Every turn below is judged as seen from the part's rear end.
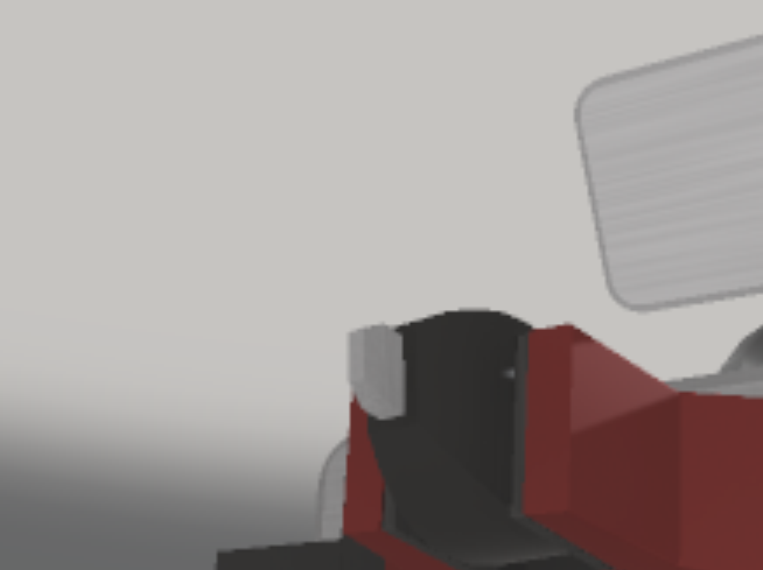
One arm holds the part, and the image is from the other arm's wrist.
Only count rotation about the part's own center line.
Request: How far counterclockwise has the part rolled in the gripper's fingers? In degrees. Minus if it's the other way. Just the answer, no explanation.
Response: -5
